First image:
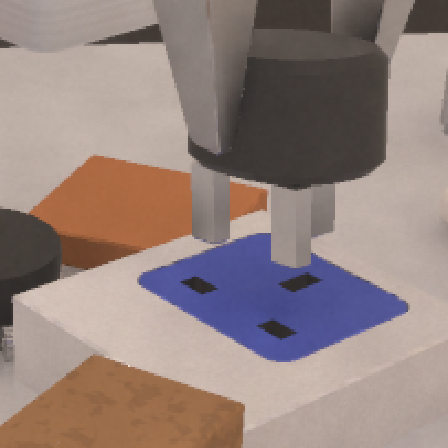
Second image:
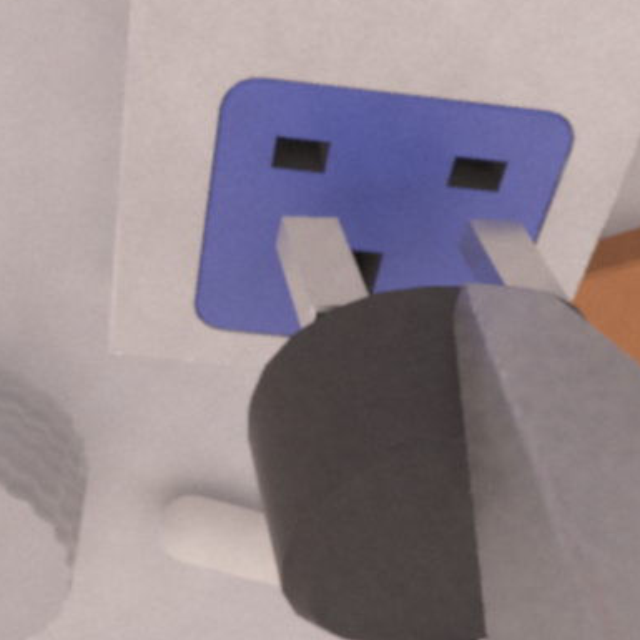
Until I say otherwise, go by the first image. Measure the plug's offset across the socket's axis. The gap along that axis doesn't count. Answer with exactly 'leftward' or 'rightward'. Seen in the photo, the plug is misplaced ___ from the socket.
rightward
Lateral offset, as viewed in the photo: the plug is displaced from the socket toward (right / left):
Right
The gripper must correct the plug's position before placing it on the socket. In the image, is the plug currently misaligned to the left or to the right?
To the right
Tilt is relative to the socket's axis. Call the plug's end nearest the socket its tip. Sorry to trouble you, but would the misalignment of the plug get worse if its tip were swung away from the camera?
No
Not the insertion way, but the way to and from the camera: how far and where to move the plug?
1.7 mm closer to the camera
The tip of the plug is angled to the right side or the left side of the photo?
It is angled to the right side.
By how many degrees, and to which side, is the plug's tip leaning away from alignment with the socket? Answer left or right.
4 degrees, right
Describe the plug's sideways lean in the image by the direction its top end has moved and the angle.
Left, 4°
